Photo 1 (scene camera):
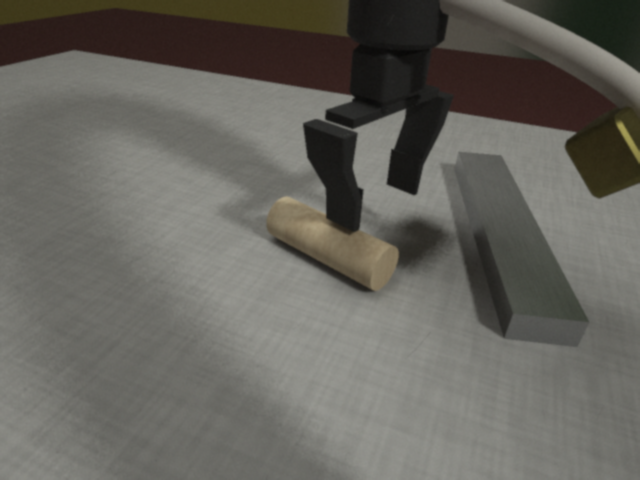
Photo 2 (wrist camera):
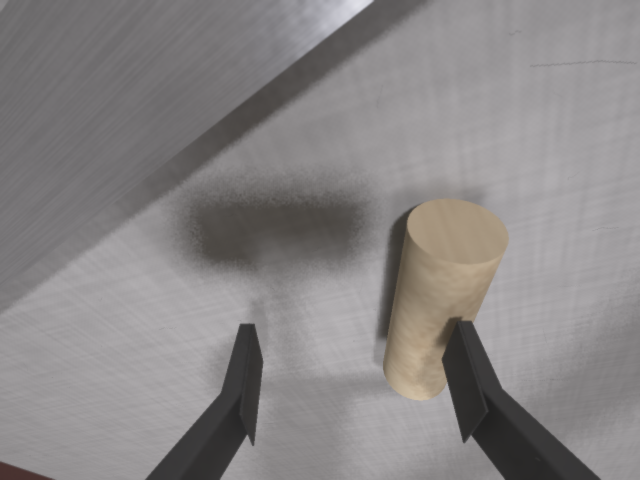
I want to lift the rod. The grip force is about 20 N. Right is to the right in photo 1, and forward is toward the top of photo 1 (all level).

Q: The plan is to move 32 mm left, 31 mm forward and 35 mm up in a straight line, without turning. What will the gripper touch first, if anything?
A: Nothing
